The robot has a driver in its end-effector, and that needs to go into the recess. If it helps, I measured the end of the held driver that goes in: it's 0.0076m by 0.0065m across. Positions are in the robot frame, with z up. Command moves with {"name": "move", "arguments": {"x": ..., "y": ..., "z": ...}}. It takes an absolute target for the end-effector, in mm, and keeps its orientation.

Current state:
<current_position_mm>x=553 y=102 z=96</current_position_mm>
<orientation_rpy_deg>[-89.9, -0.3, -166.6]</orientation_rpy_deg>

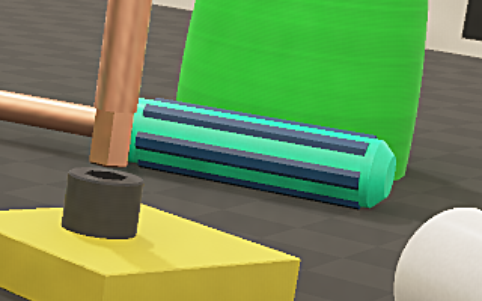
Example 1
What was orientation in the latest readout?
[-89.9, -0.3, -166.6]

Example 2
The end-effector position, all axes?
x=553 y=102 z=96
